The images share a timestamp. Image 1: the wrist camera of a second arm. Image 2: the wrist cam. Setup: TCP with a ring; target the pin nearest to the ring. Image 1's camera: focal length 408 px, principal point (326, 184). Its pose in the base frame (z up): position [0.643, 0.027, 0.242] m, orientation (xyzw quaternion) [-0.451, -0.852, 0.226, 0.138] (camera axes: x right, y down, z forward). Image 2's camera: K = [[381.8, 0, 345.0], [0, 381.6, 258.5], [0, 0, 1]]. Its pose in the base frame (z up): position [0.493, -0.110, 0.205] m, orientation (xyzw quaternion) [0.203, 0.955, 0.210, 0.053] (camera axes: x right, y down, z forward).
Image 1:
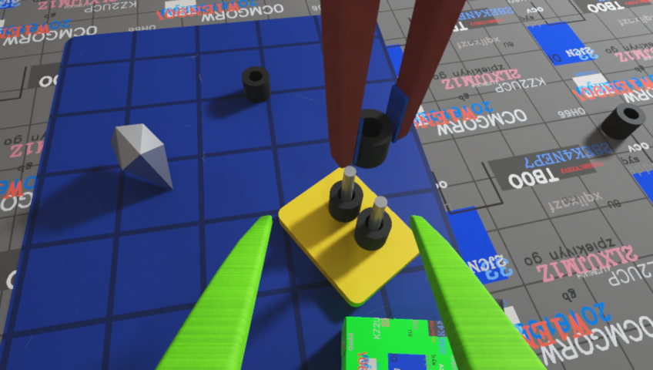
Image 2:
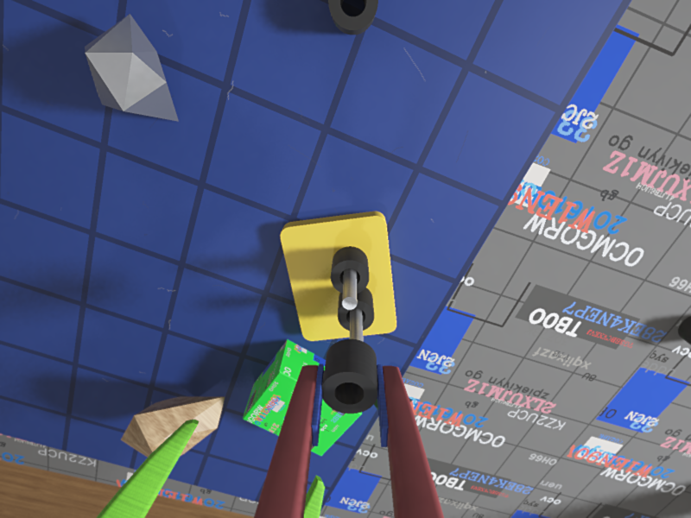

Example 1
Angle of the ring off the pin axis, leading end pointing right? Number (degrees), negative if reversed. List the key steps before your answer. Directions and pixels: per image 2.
Leading end at (351, 358)
10 mm back along its center line: (350, 376)
If it were straight, that would be at (351, 375)
The difference has a component of 0.9 px left
At about 2.61 px/mm, that's 0.9 / 2.61 = 0.3 mm
Its rear end leans asin(0.3 / 10) = 2° that way, so its leading end points right
=> 2
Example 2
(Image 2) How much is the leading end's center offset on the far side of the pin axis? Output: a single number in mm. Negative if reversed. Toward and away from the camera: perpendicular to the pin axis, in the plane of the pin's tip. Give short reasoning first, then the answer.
Image 2: leading end at (351, 358), pin at (349, 303)
Image 1: leading end at (366, 150), pin at (349, 171)
Let g be the gap along the axis, d the offset away from image 2's camera, and s the offset to the right in image 2
s ≈ 0.9 mm
In image 2 it looks 22.3 mm out along the axis: 0.52 g + 0.85 d = 22.3
In image 1 it looks 10.9 mm out along the axis: 0.54 g - 0.63 d + 0.55 s = 10.9
Solving: g = 29.1 mm, d = 8.4 mm
=> 8.4
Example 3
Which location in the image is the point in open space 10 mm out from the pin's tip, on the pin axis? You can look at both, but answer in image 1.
(351, 161)
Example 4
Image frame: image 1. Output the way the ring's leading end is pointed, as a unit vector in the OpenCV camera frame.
[-0.01, 0.48, 0.88]
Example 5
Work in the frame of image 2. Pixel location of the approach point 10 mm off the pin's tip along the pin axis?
(349, 315)
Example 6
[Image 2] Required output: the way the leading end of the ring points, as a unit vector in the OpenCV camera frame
[0.05, -0.44, 0.90]
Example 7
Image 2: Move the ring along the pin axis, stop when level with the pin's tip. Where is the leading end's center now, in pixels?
(351, 318)
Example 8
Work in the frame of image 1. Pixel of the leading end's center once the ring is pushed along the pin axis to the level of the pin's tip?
(359, 181)
